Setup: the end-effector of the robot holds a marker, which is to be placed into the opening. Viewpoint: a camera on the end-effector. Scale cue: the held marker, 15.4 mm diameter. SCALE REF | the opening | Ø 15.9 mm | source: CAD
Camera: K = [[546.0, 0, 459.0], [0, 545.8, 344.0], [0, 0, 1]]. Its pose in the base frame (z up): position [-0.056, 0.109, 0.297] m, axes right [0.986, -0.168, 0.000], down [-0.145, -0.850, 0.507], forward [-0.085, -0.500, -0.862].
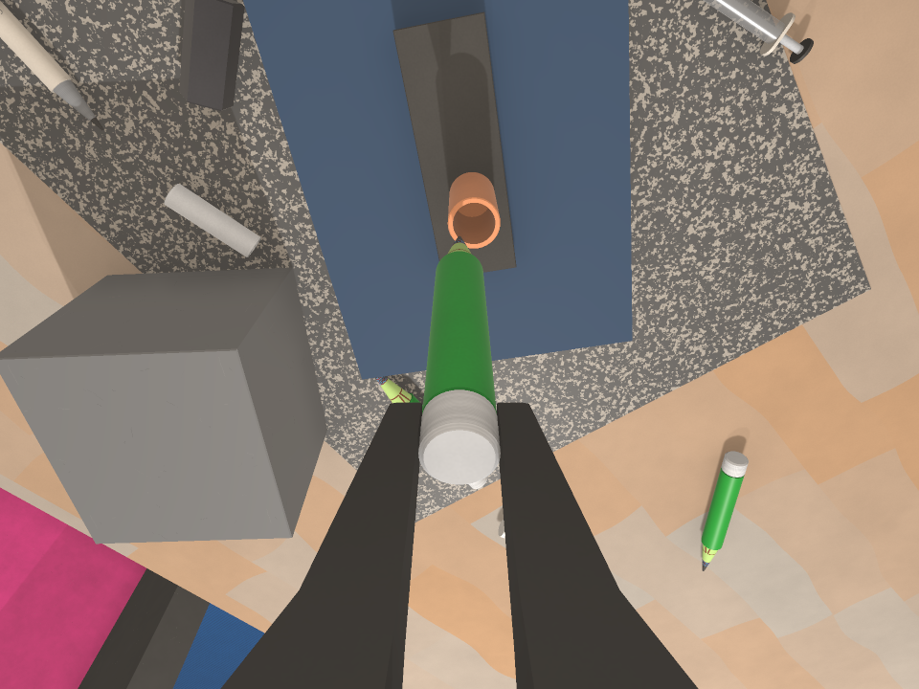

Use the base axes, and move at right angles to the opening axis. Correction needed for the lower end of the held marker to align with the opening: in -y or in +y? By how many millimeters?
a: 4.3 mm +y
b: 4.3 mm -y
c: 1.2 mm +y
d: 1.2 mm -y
a
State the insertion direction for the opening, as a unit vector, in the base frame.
[0.00, 0.00, -1.00]
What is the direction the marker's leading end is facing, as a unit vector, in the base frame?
[0.00, 0.00, -1.00]
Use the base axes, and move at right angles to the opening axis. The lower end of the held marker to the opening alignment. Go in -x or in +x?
+x
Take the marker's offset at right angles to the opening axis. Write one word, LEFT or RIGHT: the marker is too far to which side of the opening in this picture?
LEFT
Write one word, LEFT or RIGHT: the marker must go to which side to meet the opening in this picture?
RIGHT
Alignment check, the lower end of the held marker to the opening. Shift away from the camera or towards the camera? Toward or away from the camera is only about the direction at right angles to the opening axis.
Towards
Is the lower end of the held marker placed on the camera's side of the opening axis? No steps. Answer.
No
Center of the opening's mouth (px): x=474, y=223
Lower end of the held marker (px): x=459, y=237
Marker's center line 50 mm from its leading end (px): x=459, y=294
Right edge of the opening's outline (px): x=495, y=222
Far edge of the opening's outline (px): x=474, y=244
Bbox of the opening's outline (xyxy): [452, 202, 495, 244]
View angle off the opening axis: 18°
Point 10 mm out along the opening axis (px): x=474, y=232
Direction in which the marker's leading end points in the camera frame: [0.00, -0.51, 0.86]
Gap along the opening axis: 0.6 mm
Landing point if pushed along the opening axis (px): x=459, y=237
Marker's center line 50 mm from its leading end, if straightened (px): x=459, y=294
